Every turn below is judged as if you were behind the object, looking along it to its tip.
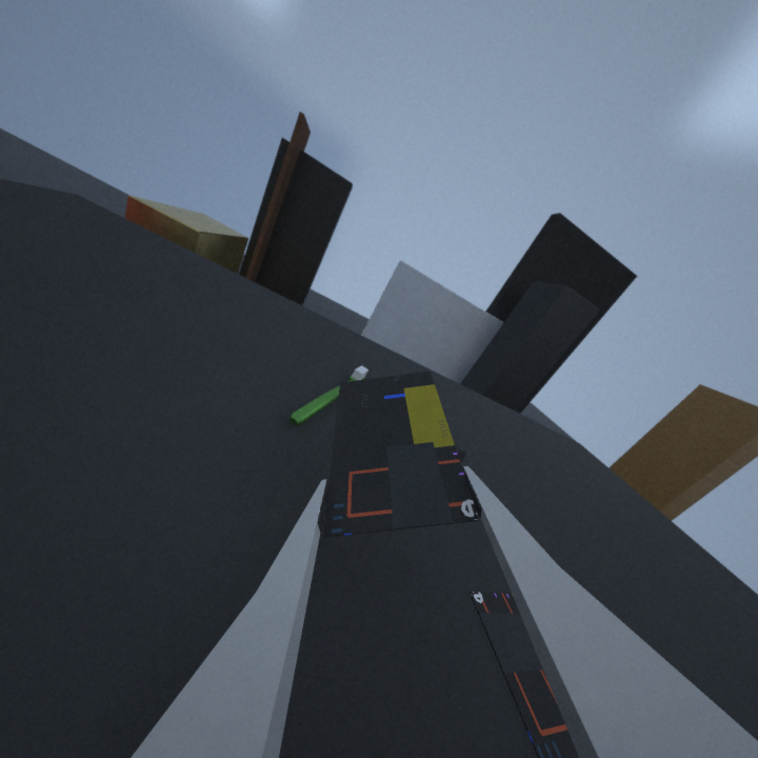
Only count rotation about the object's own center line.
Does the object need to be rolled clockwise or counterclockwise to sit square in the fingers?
clockwise

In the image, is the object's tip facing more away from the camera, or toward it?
away
